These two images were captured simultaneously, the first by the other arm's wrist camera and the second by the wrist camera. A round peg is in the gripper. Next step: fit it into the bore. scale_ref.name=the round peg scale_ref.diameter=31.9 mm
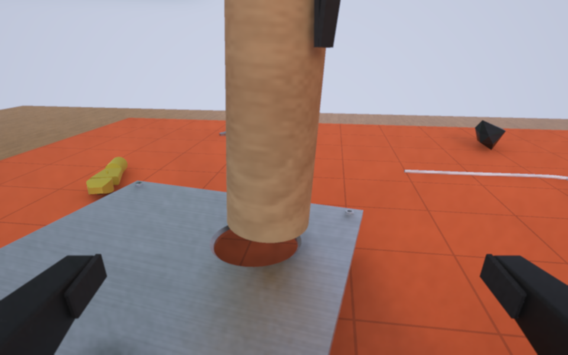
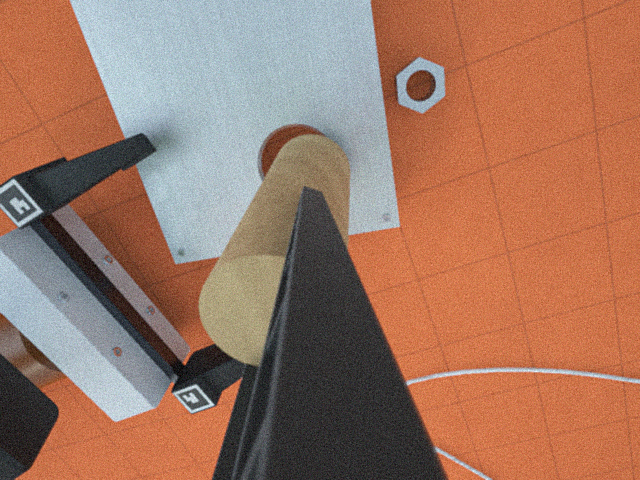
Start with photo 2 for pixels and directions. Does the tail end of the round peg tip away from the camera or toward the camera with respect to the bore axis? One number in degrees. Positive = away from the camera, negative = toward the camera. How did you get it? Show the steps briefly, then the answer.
Leading end at (312, 172)
10 mm back along its center line: (309, 181)
If it were straight, that would be at (310, 179)
The difference has a component of 2.1 px away from the camera
At about 2.44 px/mm, that's 2.1 / 2.44 = 0.9 mm
Its tail end leans asin(0.9 / 10) = 5° that way, so its leading end points toward the camera
=> +5
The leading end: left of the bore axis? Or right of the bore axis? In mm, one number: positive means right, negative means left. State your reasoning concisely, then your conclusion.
Leading end at (312, 172), bore at (297, 165)
Gap along the axis ≈ 6.3 mm
Pushed straight in, it lands at (313, 168)
Its miss has a component of 15.9 px right
Scale that way ≈ 2.32 px/mm
Offset = 15.9 / 2.32 = 6.9 mm
=> +6.9
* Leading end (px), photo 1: (268, 219)
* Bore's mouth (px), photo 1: (255, 240)
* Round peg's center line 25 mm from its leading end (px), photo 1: (270, 159)
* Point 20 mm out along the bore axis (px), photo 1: (254, 192)
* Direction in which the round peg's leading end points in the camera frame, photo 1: [-0.06, 0.91, 0.41]
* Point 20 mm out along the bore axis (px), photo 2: (292, 178)
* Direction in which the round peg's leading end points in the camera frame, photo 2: [0.08, -0.49, 0.87]
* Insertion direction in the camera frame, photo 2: [0.05, -0.42, 0.91]
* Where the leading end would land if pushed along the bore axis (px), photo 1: (268, 233)
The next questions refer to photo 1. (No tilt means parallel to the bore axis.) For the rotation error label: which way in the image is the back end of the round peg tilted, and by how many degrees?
Right, 3°
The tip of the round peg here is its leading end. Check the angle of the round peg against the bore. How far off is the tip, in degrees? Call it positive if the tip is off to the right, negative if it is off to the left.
-3°
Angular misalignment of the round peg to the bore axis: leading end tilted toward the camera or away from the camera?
Away
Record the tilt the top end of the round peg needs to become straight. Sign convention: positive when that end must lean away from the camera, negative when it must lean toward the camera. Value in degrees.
4°
